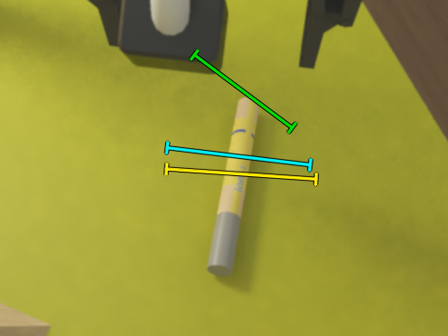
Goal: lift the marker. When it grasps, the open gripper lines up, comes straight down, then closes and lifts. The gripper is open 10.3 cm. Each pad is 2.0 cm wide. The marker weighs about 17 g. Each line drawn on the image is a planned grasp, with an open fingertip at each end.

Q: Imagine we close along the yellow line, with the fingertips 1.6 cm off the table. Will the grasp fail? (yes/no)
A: yes
